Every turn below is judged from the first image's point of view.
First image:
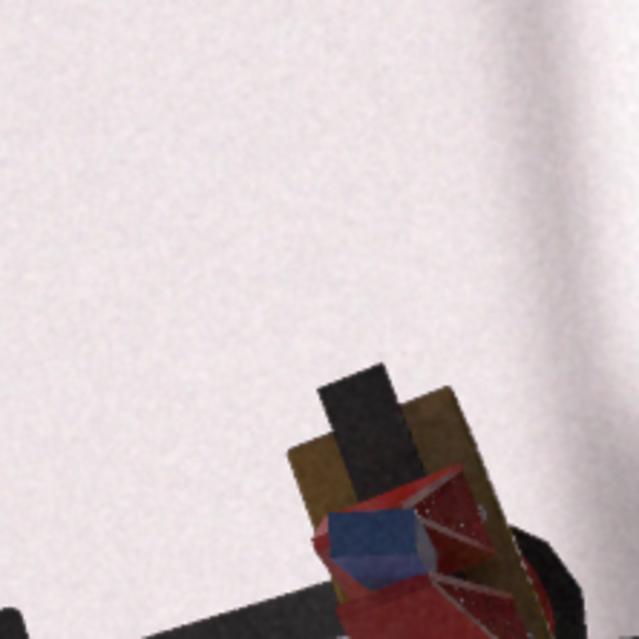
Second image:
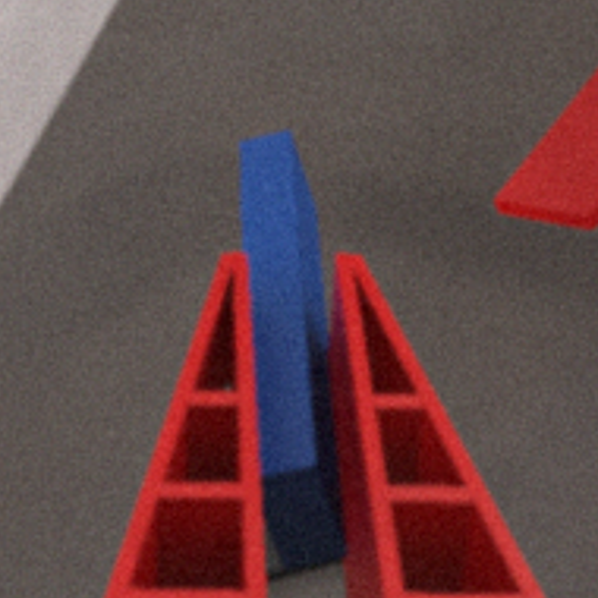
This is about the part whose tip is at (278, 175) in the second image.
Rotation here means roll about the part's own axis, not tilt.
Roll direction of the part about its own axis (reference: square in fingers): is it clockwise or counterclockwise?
clockwise
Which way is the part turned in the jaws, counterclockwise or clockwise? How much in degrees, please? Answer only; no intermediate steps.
18.1° clockwise
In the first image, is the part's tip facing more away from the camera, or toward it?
toward
